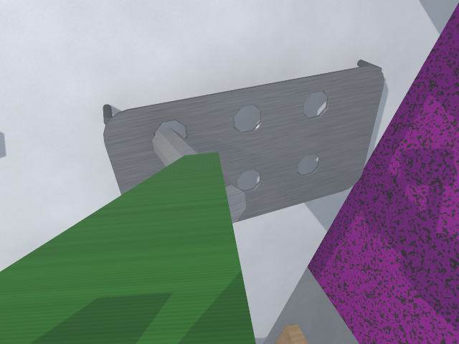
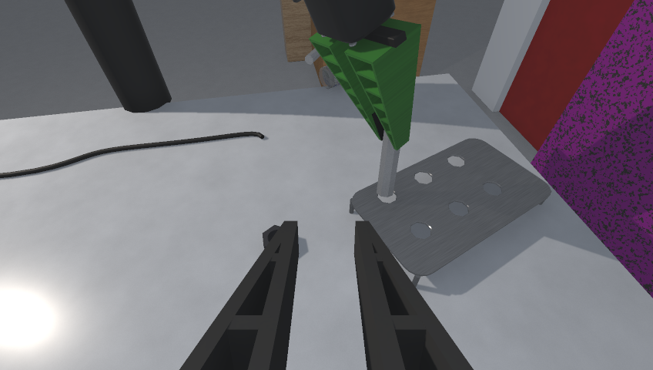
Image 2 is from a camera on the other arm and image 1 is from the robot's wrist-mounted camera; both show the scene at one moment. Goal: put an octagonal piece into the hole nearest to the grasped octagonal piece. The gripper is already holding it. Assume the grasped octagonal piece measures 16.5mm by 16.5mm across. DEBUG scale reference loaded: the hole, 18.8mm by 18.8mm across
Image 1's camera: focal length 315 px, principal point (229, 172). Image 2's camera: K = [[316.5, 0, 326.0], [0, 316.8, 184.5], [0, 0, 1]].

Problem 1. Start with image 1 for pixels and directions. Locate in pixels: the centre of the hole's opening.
(171, 135)
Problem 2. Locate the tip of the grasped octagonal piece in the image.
(166, 142)
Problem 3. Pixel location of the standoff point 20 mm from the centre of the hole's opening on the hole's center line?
(178, 151)
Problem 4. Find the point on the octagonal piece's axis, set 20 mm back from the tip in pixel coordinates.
(176, 152)
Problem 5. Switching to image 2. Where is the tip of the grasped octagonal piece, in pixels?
(384, 192)
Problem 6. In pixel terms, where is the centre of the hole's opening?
(387, 195)
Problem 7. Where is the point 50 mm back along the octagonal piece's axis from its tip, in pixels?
(390, 149)
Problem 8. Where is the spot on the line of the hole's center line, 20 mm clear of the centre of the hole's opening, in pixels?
(389, 182)
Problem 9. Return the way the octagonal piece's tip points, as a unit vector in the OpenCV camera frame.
[0.00, 0.81, 0.58]
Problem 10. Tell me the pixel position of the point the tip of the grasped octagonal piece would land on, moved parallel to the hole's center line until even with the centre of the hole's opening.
(383, 196)
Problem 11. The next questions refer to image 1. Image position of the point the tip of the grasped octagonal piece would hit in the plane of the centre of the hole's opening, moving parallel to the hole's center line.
(164, 136)
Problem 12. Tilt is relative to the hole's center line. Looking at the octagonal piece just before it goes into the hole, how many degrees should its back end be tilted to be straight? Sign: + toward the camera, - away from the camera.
-8°
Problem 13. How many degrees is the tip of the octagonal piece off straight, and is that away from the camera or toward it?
8°, away from the camera
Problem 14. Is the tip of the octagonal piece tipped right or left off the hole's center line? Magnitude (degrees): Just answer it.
left, 8°
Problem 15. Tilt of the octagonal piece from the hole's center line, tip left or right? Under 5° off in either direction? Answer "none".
left
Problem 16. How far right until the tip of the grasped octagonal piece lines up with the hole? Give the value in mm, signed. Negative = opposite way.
3.9
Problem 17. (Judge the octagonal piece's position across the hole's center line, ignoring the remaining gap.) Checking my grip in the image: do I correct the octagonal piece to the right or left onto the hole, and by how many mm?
Right, 3.9 mm
